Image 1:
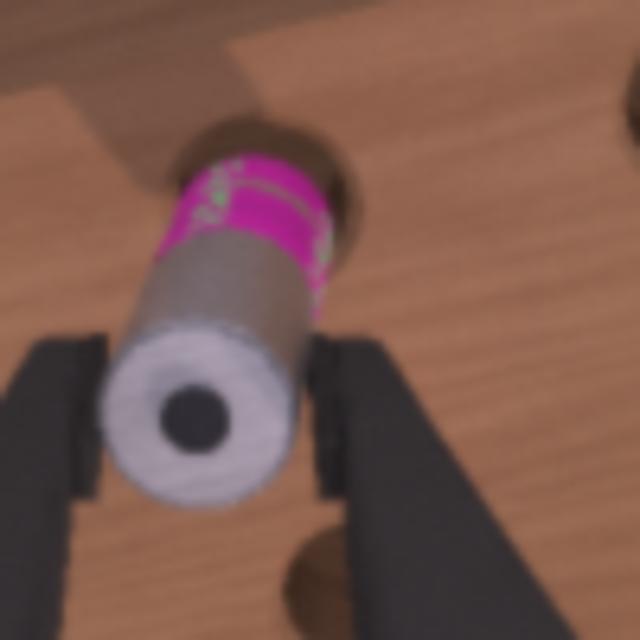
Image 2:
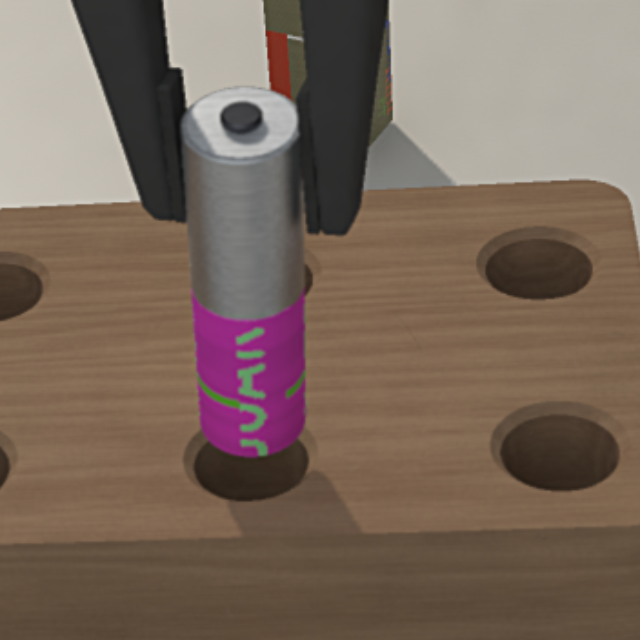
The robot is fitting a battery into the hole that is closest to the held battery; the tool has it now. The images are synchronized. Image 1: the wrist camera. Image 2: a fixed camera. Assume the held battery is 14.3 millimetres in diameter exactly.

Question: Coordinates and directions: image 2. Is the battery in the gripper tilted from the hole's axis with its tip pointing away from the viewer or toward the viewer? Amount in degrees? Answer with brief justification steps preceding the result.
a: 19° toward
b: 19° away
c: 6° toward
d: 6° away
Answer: If it were straight, the battery would be seen about 50° from end-on
It's seen about 44° from end-on
Its rear end leans 50 - 44 = 6° toward the viewer, so its tip points away from the viewer
Answer: d

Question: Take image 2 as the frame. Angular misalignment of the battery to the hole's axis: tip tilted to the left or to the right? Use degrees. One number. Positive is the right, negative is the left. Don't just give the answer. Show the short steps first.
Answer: Tip at [252, 419]
50 mm back along its center line: [241, 121]
If it were straight, that would be at [221, 95]
The difference has a component of 17.7 px to the right
At about 8.54 px/mm, that's 17.7 / 8.54 = 2.1 mm
Its rear end leans asin(2.1 / 50) = 2° that way, so its tip points to the left
Answer: -2

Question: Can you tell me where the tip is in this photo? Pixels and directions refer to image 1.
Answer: [252, 234]

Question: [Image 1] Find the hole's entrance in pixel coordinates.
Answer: [262, 209]

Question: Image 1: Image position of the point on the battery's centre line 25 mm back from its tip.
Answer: [227, 314]

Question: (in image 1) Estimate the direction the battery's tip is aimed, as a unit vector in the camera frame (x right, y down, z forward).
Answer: [0.13, -0.31, 0.94]

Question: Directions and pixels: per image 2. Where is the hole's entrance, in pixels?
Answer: [250, 455]

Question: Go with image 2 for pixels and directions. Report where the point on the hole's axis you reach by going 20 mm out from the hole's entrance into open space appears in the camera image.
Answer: [238, 339]

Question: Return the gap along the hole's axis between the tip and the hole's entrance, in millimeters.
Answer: 6.6

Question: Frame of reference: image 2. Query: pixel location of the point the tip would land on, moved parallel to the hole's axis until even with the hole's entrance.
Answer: [256, 456]

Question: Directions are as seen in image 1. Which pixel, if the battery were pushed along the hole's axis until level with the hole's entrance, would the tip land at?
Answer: [252, 209]
